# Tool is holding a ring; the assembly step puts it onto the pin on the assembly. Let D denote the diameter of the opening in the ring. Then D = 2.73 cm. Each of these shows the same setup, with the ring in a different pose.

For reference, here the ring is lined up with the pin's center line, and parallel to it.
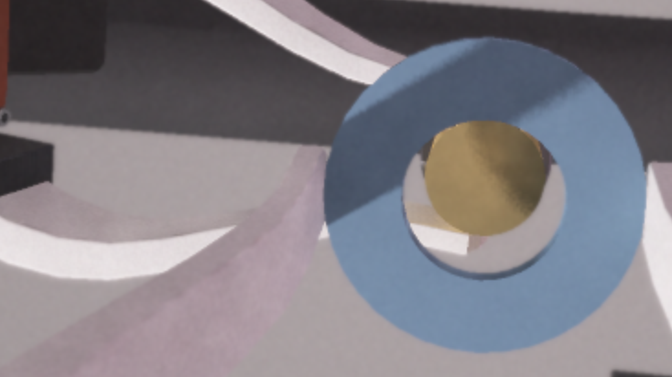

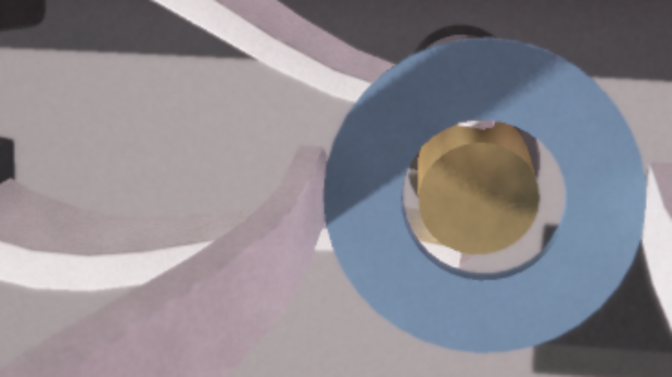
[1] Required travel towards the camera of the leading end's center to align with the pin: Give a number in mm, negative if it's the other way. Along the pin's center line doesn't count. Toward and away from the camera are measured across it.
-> -5
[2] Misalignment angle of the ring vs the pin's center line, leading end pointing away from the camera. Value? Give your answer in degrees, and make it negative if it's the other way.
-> 9.6
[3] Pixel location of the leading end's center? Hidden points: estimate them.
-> [484, 195]
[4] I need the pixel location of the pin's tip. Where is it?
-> [479, 200]
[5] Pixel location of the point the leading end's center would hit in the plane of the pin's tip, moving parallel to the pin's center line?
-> [480, 173]

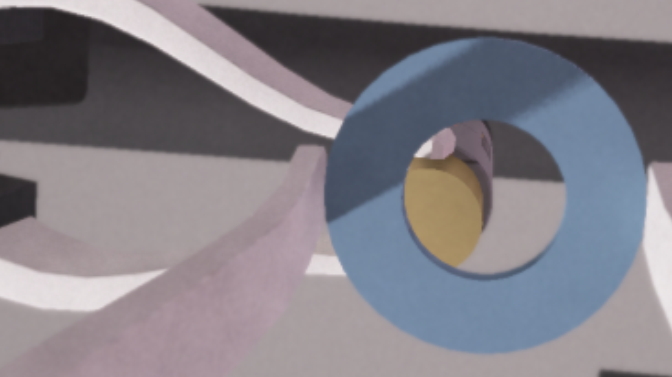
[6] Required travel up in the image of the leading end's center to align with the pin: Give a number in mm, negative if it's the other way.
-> -13
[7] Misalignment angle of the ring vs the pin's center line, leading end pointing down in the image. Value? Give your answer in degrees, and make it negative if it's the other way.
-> 1.5
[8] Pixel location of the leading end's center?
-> [484, 195]
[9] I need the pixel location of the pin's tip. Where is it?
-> [427, 222]
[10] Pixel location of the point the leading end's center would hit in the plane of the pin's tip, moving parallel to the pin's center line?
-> [485, 160]

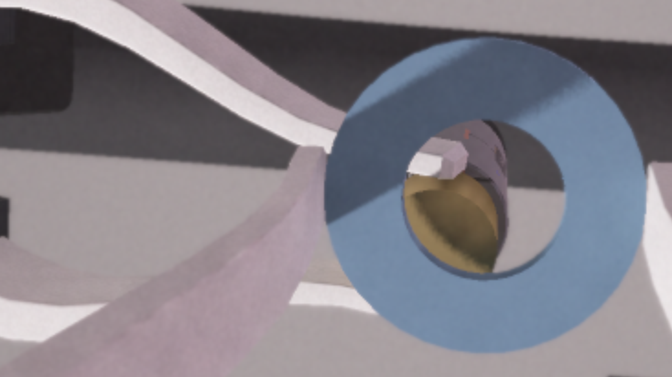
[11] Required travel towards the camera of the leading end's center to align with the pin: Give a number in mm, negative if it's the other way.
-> -13
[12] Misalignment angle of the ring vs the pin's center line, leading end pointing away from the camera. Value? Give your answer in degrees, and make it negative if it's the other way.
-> 0.8
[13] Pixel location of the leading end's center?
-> [484, 195]
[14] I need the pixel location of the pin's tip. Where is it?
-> [436, 249]
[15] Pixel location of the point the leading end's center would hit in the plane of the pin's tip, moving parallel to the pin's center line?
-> [484, 186]

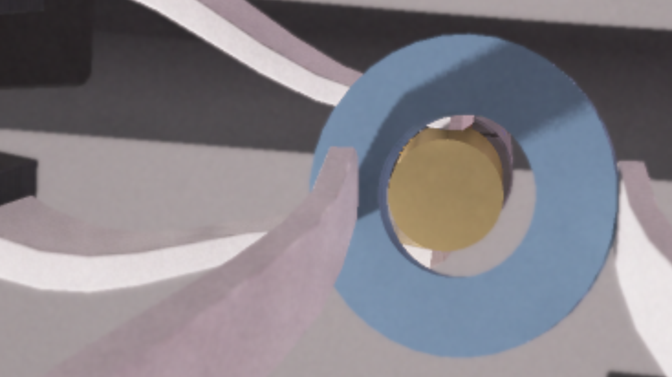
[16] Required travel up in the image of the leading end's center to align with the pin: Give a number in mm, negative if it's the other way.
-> -5
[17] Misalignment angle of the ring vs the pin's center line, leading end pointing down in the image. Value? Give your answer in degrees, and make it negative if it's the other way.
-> 15.5
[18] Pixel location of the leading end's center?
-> [462, 195]
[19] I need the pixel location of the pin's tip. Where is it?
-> [445, 196]
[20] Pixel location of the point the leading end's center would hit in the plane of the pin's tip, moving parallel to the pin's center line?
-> [465, 169]

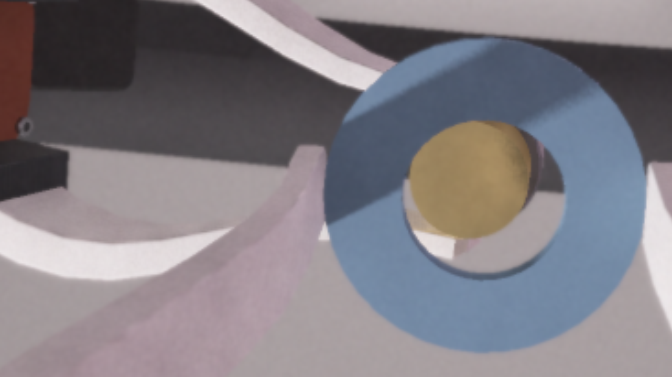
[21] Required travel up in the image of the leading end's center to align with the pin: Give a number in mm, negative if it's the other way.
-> 0
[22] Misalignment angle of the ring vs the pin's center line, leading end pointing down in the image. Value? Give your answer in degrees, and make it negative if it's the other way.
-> -2.6
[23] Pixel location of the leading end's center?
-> [484, 195]
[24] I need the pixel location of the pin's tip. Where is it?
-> [468, 180]
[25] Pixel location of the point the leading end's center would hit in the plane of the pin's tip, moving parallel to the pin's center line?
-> [489, 180]

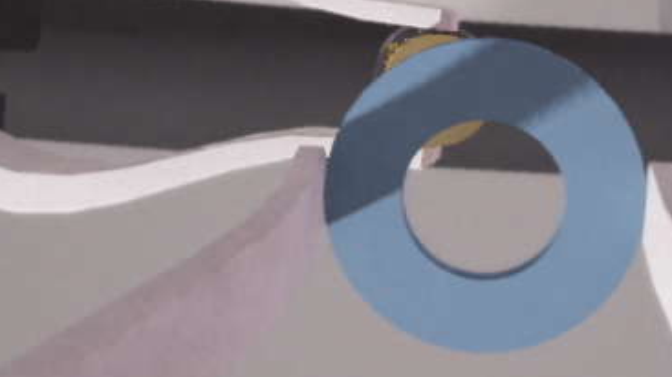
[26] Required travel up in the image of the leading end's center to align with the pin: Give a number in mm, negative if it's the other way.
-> 15
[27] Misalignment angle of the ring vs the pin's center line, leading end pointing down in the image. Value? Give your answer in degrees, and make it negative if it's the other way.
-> -3.6
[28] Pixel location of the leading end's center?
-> [484, 195]
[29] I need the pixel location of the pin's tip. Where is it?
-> [438, 90]
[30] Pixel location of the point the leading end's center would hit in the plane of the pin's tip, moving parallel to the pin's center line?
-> [470, 168]

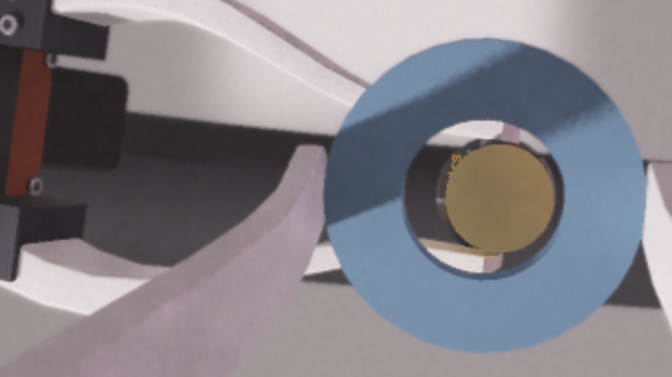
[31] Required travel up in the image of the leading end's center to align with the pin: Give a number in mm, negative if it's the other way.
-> -2
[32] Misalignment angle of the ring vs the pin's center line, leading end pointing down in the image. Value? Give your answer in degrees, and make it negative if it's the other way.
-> -11.9
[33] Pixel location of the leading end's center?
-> [484, 195]
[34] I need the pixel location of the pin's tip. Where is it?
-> [499, 198]
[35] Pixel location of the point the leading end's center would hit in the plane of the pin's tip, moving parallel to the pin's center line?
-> [479, 189]
